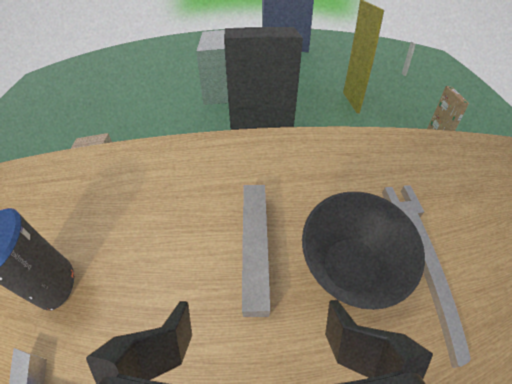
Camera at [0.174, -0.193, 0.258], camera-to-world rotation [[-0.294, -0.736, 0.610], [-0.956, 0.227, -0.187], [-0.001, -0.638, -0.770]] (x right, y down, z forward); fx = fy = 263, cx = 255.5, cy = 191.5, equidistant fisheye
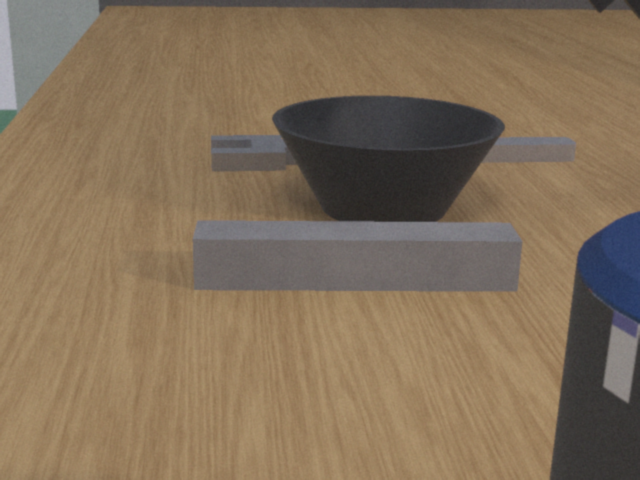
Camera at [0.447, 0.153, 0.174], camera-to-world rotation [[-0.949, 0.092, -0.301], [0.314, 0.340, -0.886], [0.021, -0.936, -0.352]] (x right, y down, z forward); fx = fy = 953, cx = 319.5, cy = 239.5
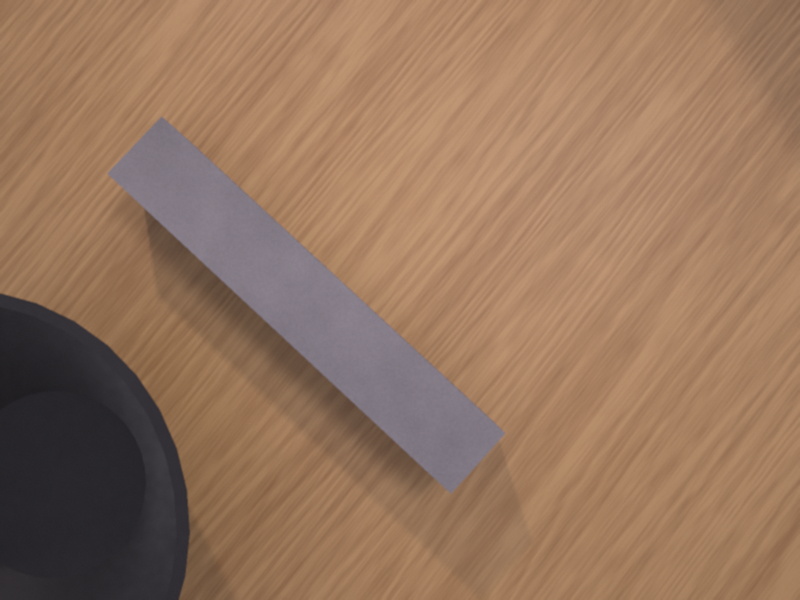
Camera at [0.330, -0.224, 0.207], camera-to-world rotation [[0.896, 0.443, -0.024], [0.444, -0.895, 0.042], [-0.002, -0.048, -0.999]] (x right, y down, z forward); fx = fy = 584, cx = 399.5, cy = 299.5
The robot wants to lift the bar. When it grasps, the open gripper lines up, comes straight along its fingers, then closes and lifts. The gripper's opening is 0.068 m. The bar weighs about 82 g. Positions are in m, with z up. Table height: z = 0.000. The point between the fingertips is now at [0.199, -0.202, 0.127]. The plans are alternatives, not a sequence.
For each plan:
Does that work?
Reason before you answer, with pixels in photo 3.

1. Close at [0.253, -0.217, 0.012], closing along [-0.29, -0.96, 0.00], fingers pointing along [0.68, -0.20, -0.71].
Open fingertips: [135, 281] and [275, 135]
Their height above the table: 0.012 m
Way in: clear.
The fingers overlap it by 0.027 m from their tips.
Width at the pads: 0.024 m
Once gripped, the pads press on it head-on.
Weight: about 82 g
Center of mass: [310, 303]
The pads can hold that.
Answer: Yes.

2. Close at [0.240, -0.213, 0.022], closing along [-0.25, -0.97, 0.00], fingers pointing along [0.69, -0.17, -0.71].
Open fingertips: [93, 253] and [234, 94]
Their height above the table: 0.022 m
Way in: clear.
The fingers overlap it by 0.010 m from their tips.
Width at the pads: 0.024 m
Once gripped, the pads press on it head-on.
Weight: about 82 g
Center of mass: [310, 303]
The pads can hold that.
Answer: Yes.

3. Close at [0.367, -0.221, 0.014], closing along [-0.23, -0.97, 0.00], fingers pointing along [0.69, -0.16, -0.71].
Open fingertips: [440, 451] and [571, 290]
Their height above the table: 0.014 m
Way in: a finger hits the bar at [371, 414].
Answer: No.

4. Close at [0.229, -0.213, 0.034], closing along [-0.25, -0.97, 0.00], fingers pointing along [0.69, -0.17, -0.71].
Open fingertips: [40, 232] and [191, 62]
Their height above the table: 0.034 m
Way in: clear.
Between the pads: nothing. They close 0.005 m short of it.
Answer: No.

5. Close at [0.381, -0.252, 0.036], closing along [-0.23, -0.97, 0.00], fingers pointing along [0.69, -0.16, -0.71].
Open fingertips: [441, 589] and [590, 404]
Their height above the table: 0.036 m
Way in: clear.
Between the pads: nothing. They close 0.006 m to the side of it.
Answer: No.
